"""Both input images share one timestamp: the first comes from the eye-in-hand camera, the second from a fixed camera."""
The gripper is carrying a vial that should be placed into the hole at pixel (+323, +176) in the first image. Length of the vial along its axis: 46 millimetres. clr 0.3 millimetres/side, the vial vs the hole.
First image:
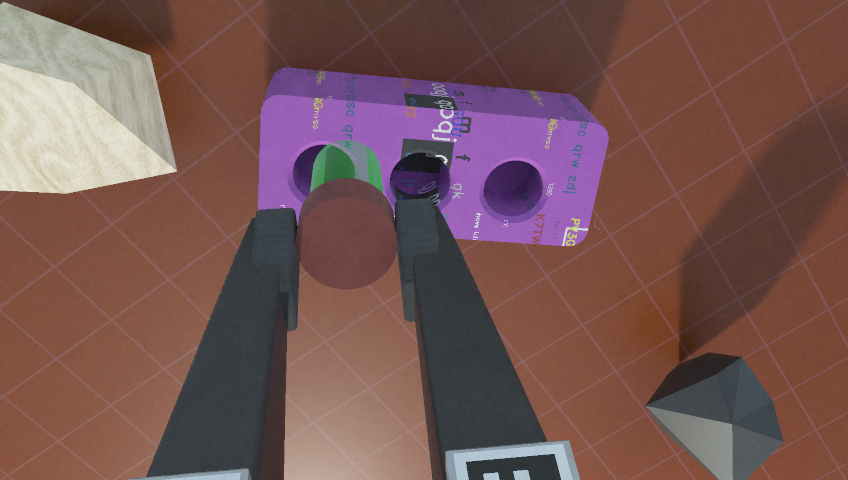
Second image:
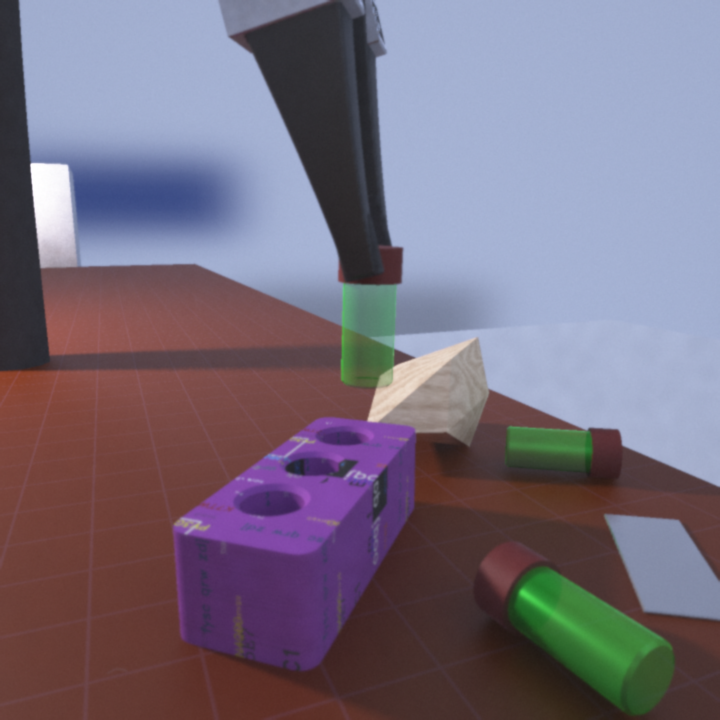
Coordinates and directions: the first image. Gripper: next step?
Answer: Shift the vial 0.63 cm left and 1.05 cm to the far side. Then push it straight in.
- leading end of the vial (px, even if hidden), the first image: (346, 171)
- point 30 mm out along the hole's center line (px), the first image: (320, 218)
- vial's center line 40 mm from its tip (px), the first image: (346, 232)
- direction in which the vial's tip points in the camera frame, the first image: [-0.09, -0.41, 0.91]
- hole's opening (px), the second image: (344, 435)
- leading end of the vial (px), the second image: (366, 382)
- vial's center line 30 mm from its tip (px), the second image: (369, 296)
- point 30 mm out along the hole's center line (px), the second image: (344, 355)
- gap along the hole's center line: 2.23 cm
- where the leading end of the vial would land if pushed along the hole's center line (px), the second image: (366, 444)
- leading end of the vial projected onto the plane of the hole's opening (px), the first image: (346, 143)
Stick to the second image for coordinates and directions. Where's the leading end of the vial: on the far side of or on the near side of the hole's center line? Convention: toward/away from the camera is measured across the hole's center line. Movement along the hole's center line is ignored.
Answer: near side
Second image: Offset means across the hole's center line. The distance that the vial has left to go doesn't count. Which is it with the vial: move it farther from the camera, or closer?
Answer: Move it farther from the camera, 9.2 mm.
